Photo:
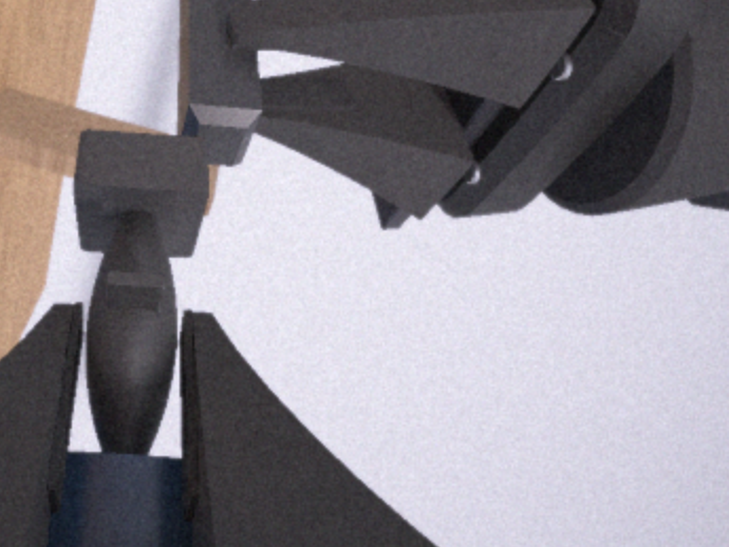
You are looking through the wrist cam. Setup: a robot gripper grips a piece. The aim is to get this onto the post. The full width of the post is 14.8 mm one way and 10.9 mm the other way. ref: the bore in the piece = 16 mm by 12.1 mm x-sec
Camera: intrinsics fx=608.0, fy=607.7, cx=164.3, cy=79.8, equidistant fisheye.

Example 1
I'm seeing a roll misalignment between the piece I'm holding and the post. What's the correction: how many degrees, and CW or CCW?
2° CW
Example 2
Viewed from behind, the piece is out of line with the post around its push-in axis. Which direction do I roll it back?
Clockwise
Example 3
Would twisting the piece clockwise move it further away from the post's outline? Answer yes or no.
No
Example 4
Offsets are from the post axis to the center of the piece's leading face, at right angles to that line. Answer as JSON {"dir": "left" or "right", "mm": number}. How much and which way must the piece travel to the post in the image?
{"dir": "right", "mm": 11.1}
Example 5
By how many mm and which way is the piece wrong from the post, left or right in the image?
11.1 mm left
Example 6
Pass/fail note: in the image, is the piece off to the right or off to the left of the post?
Off to the left
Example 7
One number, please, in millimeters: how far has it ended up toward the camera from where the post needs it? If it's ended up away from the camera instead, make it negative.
+1.3 mm
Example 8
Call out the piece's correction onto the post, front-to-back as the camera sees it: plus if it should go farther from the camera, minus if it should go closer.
+1.3 mm
